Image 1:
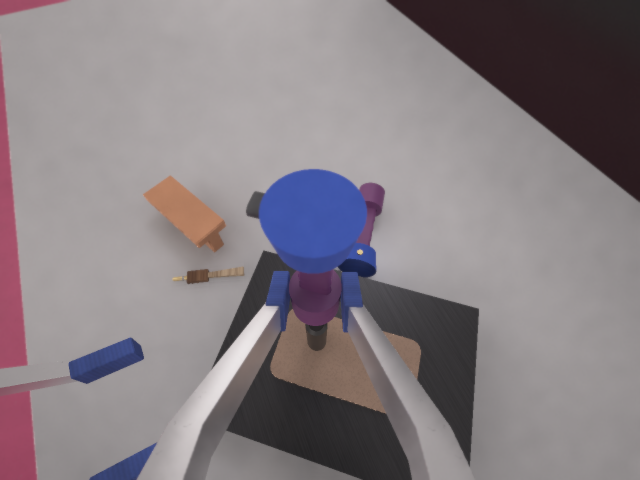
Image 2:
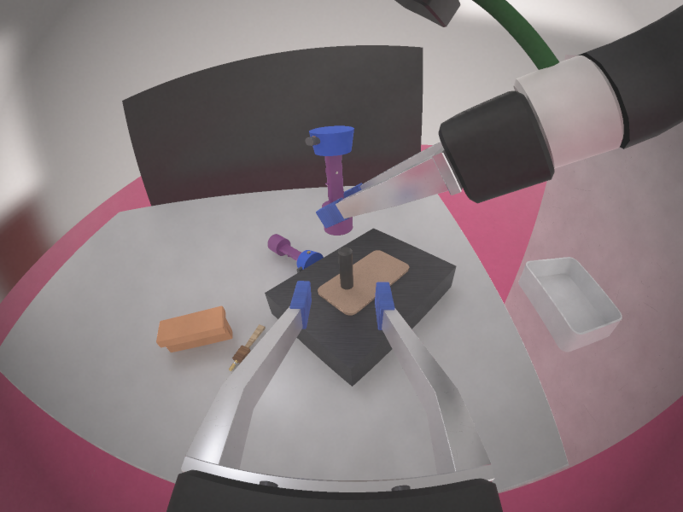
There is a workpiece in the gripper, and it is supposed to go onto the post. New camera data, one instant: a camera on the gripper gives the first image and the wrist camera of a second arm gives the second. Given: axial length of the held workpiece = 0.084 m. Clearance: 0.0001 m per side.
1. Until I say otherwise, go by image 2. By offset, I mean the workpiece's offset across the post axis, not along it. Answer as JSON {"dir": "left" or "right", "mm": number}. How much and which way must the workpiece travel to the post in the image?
{"dir": "right", "mm": 4}

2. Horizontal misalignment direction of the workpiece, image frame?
left

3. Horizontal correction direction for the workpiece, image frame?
right

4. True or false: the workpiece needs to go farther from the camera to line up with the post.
False
